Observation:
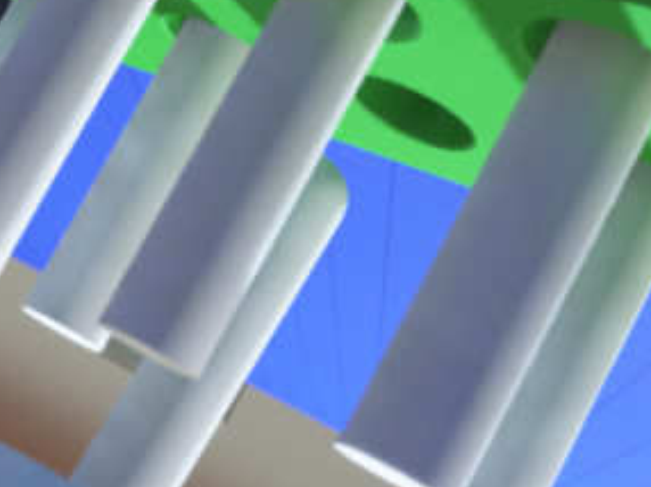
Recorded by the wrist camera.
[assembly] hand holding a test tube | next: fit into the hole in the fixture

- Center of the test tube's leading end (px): (323, 157)
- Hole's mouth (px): (407, 113)
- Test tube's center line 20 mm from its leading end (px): (202, 354)
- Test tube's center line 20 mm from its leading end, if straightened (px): (212, 360)
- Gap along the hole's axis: 6 mm
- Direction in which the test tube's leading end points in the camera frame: [0.54, -0.83, 0.14]

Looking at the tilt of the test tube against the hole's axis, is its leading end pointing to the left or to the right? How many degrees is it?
3° right

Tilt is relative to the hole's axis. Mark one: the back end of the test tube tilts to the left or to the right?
left

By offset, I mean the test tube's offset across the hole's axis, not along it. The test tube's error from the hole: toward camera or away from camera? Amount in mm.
Away from camera, 3 mm.

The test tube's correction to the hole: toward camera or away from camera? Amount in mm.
Toward camera, 3 mm.
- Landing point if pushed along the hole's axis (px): (355, 98)
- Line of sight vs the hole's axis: 72°
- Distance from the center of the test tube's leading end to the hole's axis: 5 mm
